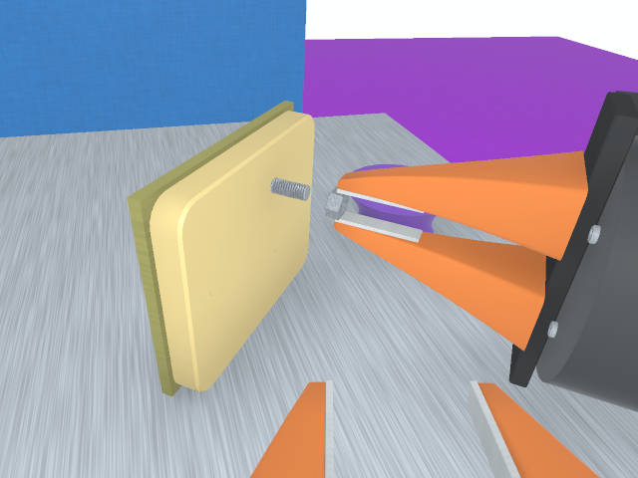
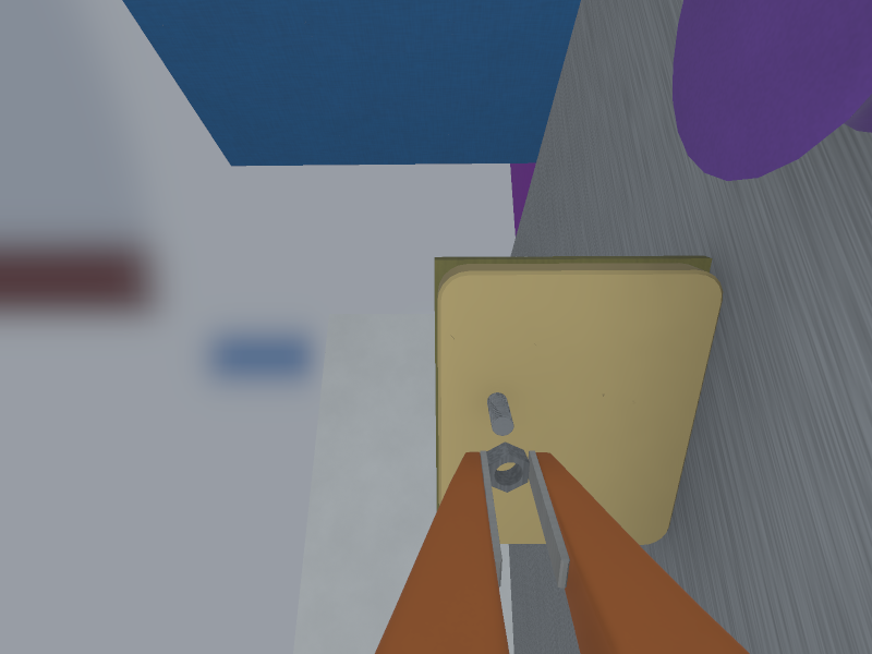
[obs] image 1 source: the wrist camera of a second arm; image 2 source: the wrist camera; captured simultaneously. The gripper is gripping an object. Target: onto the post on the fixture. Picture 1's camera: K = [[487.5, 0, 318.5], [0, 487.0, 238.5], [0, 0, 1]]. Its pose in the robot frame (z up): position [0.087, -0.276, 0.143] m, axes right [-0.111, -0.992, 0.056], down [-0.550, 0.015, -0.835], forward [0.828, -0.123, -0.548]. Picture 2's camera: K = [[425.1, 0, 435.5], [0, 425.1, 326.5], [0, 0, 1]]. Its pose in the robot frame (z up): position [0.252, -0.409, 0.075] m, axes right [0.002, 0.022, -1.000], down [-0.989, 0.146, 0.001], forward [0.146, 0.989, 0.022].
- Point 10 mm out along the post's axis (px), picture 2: [508, 450]

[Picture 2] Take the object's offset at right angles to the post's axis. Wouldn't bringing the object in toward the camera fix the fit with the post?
Yes
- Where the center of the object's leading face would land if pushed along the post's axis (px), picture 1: [304, 194]
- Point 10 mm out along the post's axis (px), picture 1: [333, 199]
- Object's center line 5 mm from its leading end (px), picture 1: [343, 205]
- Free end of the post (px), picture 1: [307, 193]
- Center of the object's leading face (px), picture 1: [330, 200]

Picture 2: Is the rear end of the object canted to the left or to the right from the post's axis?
Right
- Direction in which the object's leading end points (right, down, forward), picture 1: [-0.90, -0.36, 0.25]
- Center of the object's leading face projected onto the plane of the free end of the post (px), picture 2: [498, 435]

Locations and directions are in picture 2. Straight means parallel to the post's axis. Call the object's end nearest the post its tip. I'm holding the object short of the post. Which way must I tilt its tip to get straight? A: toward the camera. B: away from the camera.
B
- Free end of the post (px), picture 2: [502, 426]
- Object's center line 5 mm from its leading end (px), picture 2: [508, 473]
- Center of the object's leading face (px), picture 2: [503, 459]
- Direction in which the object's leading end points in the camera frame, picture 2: [-0.09, -0.38, 0.92]
